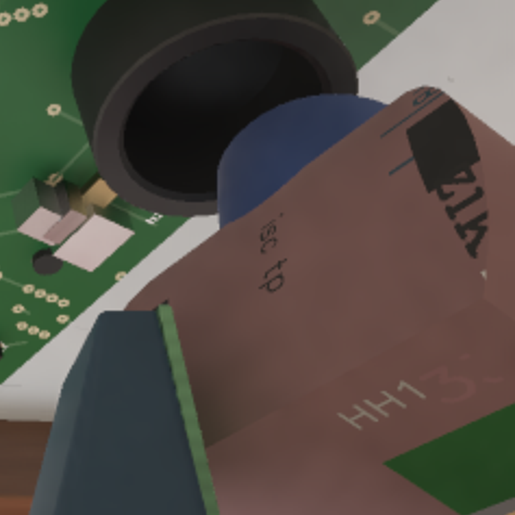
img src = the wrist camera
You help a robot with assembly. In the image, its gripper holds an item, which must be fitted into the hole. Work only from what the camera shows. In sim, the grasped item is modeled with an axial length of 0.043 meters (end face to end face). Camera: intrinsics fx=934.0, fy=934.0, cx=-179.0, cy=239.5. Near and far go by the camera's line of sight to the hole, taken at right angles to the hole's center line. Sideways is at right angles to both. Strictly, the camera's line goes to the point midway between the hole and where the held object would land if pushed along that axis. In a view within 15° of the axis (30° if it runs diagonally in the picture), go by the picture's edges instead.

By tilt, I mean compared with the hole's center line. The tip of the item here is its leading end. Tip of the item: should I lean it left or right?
Left.

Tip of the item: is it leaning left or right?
Right.

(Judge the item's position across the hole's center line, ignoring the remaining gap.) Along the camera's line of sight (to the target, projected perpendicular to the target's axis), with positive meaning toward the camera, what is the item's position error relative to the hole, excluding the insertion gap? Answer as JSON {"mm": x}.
{"mm": -9.1}

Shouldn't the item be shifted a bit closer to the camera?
Yes

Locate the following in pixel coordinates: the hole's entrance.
(222, 126)

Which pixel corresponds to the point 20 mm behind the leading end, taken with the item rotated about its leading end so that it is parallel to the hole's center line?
(389, 294)

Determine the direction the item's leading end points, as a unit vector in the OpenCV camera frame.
[0.26, -0.64, 0.73]

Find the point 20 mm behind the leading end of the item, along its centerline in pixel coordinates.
(343, 282)

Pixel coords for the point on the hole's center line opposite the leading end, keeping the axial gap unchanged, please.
(235, 152)

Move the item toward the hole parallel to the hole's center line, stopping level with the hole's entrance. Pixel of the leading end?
(303, 146)

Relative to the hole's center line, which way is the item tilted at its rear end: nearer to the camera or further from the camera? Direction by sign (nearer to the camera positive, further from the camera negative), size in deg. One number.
+11

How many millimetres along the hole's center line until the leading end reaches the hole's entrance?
5.2 mm

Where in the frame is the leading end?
(319, 172)
